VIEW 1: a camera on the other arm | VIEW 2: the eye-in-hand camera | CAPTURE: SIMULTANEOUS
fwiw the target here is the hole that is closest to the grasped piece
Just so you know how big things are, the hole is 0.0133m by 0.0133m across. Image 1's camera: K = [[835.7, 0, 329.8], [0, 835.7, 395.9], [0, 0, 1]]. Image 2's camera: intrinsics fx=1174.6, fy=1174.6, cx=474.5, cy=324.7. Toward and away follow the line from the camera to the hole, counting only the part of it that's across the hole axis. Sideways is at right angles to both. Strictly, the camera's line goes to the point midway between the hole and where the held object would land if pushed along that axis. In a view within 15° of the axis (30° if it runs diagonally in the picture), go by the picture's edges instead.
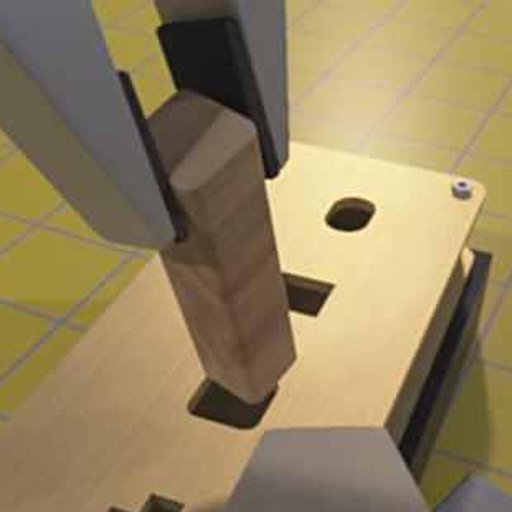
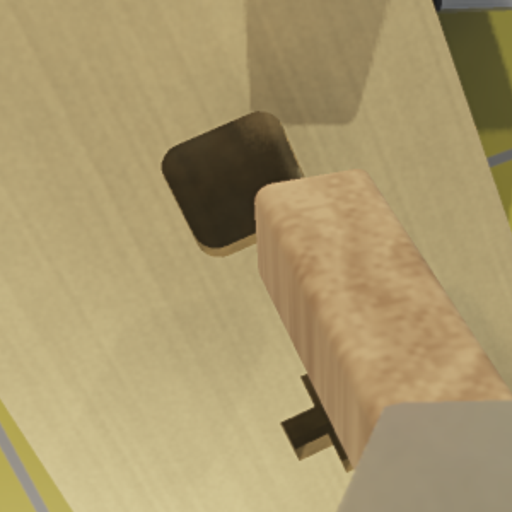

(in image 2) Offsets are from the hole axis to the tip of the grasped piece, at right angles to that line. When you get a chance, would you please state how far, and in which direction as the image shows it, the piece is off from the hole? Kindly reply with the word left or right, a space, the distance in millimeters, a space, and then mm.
right 4.6 mm
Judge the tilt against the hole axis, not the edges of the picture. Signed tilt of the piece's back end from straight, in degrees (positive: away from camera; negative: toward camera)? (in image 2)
+17.7°
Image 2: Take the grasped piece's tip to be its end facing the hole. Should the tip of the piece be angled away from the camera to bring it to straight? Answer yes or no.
yes
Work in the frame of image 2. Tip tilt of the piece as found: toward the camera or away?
As found, the tip is tilted 17.7° toward the camera.
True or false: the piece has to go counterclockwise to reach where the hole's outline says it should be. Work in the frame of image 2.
True.
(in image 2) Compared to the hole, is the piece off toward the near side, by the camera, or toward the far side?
Toward the far side, 2.9 mm.
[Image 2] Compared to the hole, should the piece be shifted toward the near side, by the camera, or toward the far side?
Toward the near side, 2.9 mm.
